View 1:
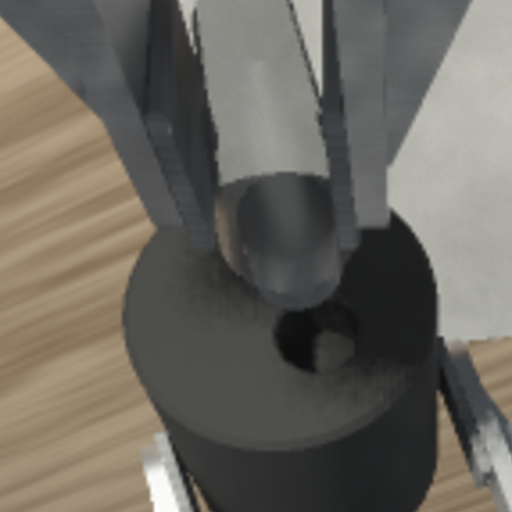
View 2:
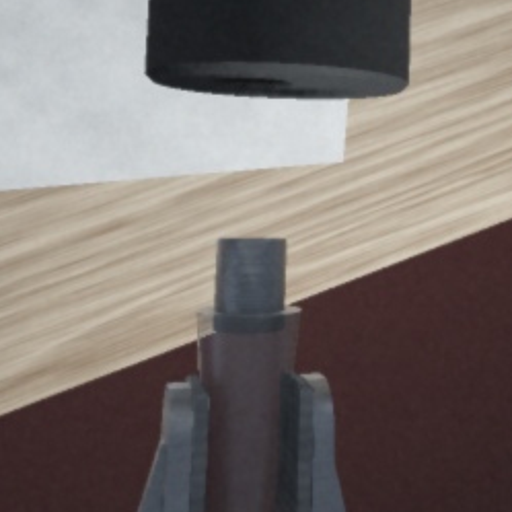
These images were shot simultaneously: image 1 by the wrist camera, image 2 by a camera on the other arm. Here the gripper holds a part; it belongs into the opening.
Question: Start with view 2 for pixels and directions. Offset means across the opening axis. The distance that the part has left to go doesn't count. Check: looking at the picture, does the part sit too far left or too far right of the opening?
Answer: Too far right

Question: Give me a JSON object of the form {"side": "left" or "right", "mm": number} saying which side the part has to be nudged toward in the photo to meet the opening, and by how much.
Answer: {"side": "left", "mm": 0.9}

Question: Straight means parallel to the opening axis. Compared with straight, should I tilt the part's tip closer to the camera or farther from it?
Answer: Closer to the camera.

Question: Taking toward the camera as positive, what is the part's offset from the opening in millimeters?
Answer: 5.2 mm

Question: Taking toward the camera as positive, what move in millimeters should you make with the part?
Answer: -5.2 mm
